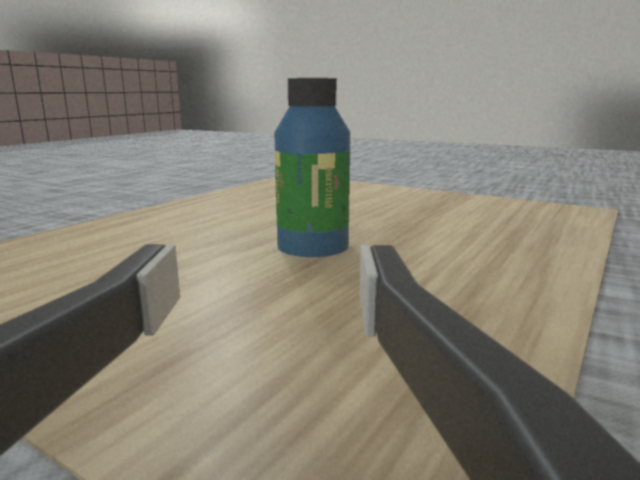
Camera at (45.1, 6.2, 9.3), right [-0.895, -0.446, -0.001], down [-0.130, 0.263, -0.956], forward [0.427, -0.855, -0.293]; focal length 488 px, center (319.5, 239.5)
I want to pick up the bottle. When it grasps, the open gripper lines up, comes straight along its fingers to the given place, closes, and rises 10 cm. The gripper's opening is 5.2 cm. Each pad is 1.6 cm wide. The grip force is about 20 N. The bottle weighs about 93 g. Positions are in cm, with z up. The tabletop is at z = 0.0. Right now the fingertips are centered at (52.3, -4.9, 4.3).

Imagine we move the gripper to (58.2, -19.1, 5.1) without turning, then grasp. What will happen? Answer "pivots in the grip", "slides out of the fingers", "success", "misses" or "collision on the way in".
success

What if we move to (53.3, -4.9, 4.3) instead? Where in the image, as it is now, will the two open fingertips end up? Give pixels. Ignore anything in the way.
(153, 266) and (329, 266)

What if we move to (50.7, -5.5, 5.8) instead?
(234, 222) and (424, 223)
